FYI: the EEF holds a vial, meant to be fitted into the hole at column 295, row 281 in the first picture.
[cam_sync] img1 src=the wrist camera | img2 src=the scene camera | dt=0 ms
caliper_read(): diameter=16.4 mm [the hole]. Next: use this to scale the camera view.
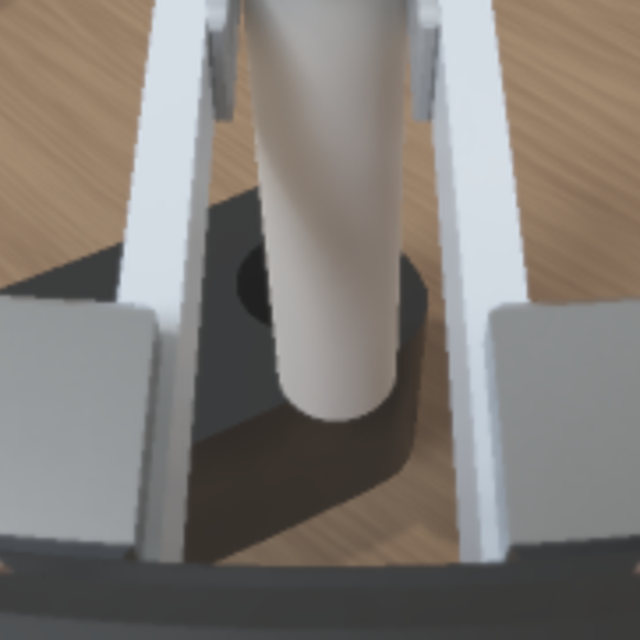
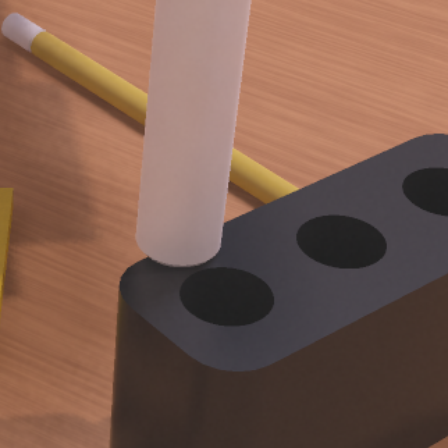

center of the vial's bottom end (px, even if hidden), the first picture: [337, 374]
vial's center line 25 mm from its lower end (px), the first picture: [334, 277]
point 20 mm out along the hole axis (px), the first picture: [291, 200]
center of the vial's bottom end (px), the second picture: [177, 244]
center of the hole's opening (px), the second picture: [226, 296]
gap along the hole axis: 0 mm
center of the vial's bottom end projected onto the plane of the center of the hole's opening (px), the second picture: [177, 245]
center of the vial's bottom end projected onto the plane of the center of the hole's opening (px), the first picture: [337, 374]
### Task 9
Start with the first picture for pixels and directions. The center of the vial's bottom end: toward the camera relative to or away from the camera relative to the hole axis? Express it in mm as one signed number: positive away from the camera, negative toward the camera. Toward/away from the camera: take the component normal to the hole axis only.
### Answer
-15
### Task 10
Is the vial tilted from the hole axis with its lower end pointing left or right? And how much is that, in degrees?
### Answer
right, 1 degree
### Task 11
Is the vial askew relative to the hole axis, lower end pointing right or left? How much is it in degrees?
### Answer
right, 1 degree
